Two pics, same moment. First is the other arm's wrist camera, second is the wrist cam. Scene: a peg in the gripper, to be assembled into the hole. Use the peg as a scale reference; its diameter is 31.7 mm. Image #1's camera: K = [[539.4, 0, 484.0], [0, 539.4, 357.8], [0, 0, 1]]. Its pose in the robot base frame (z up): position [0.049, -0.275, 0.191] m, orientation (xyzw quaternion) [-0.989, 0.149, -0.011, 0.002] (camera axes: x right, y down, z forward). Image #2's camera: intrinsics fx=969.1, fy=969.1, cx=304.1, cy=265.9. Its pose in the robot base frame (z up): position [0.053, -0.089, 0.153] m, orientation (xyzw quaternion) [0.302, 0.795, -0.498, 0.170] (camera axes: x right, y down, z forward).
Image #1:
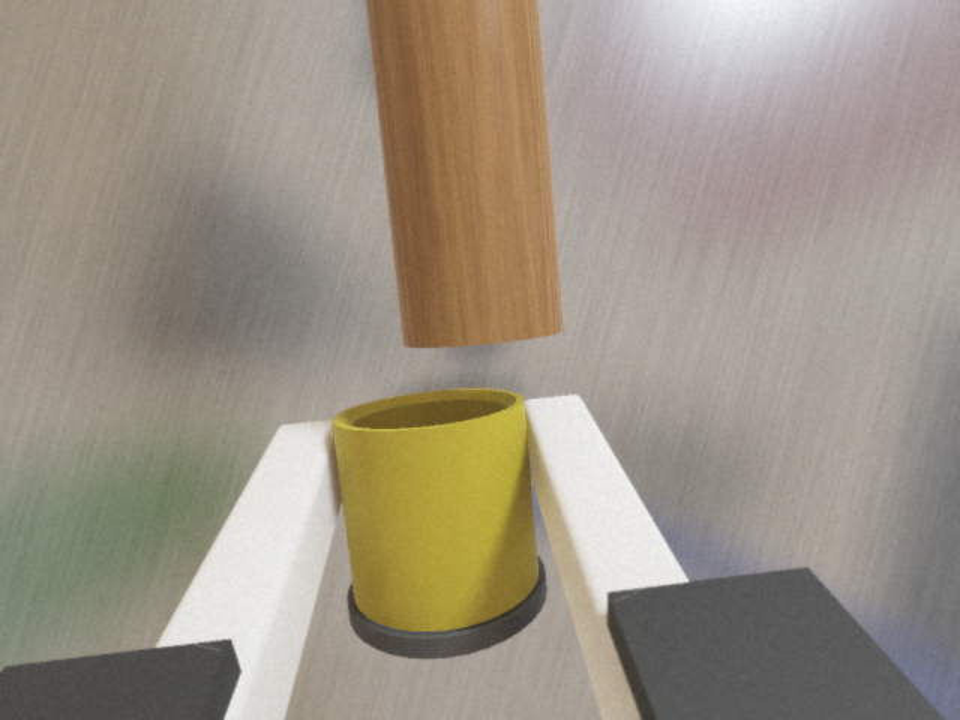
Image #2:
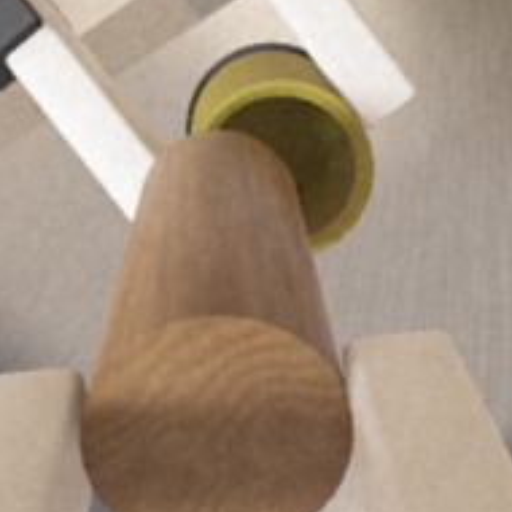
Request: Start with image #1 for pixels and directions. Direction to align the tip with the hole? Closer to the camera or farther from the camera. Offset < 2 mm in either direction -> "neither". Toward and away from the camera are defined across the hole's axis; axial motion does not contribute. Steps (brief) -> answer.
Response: Image #1: tip at (483, 337), hole at (429, 406)
Image #2: tip at (218, 208), hole at (281, 173)
Let g be the gap along the axis, d the offset away from image #1's camera, and s the offset to the right in image #1
s ≈ 12.3 mm
In image #1 it looks 12.3 mm out along the axis: 0.98 g + 0.19 d - 0.01 s = 12.3
In image #2 it looks 4.1 mm out along the axis: 0.28 g + 0.86 d + 0.43 s = 4.1
Solving: g = 13.8 mm, d = -5.9 mm
Answer: farther
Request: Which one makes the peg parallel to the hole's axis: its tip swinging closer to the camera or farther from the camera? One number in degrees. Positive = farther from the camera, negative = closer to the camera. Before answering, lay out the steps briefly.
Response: Tip at (483, 337)
50 mm back along its center line: (458, 72)
If it were straight, that would be at (458, 72)
The difference has a component of 0.0 px farther from the camera
At about 2.24 px/mm, that's 0.0 / 2.24 = 0.0 mm
Its rear end leans asin(0.0 / 50) = 0° that way
Answer: 0
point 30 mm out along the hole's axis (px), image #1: (414, 262)
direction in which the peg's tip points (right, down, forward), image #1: [0.09, 0.99, 0.11]
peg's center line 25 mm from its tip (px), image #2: (218, 251)
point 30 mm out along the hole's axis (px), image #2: (291, 218)
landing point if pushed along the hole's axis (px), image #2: (218, 188)
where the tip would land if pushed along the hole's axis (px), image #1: (489, 405)
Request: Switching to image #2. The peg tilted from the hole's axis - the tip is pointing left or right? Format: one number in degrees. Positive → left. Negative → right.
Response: 0
